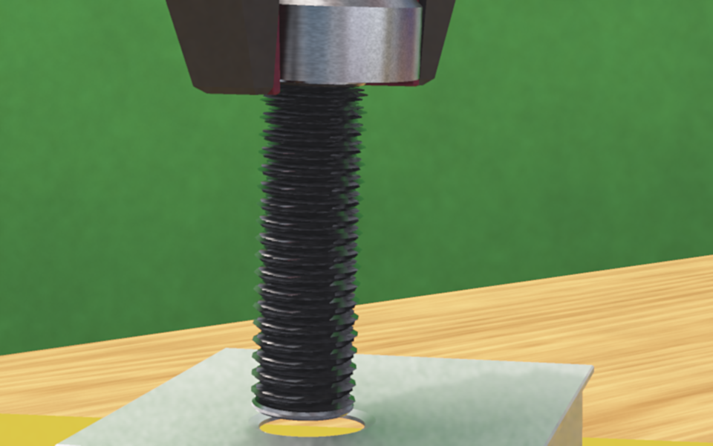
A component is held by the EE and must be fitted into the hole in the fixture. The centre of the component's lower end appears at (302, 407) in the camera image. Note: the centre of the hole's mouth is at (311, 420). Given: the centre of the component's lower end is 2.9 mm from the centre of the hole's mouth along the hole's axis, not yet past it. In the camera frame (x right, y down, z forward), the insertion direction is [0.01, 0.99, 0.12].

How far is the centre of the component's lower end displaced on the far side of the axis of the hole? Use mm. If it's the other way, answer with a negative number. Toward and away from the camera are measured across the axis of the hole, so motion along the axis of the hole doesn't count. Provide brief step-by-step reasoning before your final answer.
Lower end at (302, 407), hole at (311, 420)
Gap along the axis ≈ 2.9 mm
Pushed straight in, it lands at (302, 422)
Its miss has a component of 2.0 px to the near side
Scale that way ≈ 1.28 px/mm
Offset = 2.0 / 1.28 = 1.6 mm
=> -1.6

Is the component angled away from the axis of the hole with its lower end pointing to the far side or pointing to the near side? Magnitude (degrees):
2° to the far side

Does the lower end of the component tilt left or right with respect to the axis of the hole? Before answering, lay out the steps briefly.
Lower end at (302, 407)
50 mm back along its center line: (312, 143)
If it were straight, that would be at (299, 141)
The difference has a component of 12.9 px right
At about 5.44 px/mm, that's 12.9 / 5.44 = 2.4 mm
Its upper end leans asin(2.4 / 50) = 3° that way, so its lower end points left
=> Left

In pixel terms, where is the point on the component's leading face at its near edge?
(302, 421)

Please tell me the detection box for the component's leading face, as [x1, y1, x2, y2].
[254, 394, 350, 421]

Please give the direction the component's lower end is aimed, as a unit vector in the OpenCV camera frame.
[-0.04, 0.99, 0.16]

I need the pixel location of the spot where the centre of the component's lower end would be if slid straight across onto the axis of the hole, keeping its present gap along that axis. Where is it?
(311, 405)

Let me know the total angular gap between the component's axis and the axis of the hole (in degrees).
4
